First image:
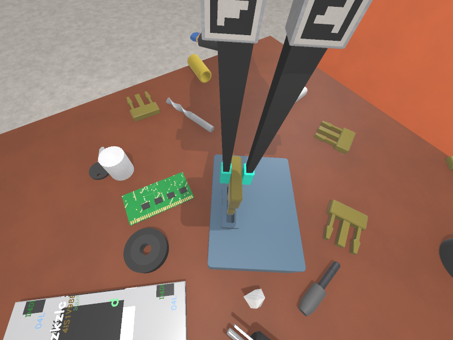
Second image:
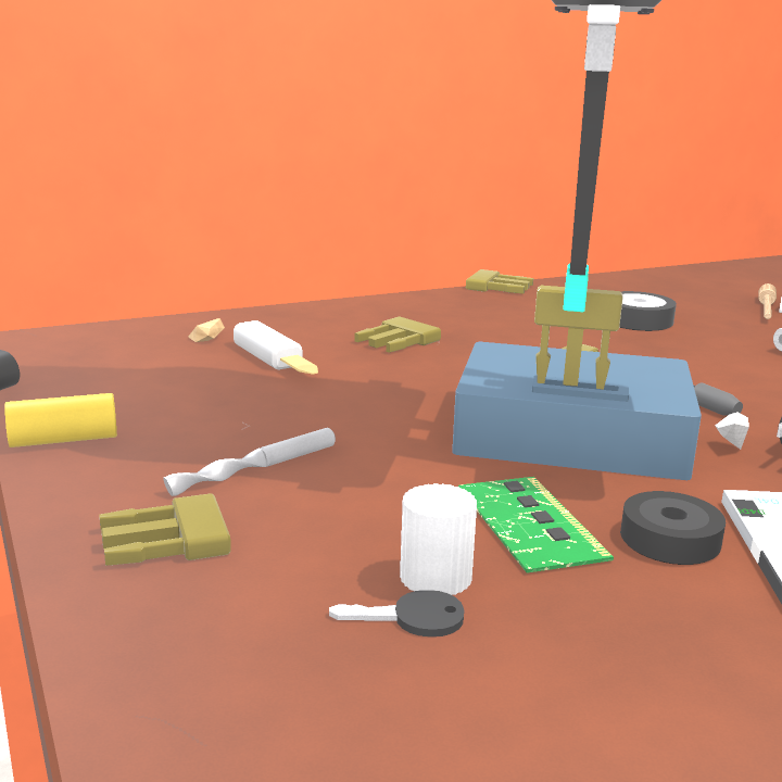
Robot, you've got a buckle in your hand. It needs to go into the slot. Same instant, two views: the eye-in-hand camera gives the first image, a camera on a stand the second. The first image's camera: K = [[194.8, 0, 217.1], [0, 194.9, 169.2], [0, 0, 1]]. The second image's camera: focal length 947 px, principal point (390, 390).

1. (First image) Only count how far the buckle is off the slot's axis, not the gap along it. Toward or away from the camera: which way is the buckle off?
Away from the camera

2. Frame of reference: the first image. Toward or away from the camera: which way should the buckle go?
Toward the camera

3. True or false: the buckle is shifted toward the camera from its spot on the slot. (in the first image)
False

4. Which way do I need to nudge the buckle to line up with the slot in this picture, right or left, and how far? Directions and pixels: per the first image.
Right, 1.4 mm

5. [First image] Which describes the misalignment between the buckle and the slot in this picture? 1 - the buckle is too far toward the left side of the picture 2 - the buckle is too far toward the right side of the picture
1

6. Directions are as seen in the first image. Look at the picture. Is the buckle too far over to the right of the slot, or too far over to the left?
left
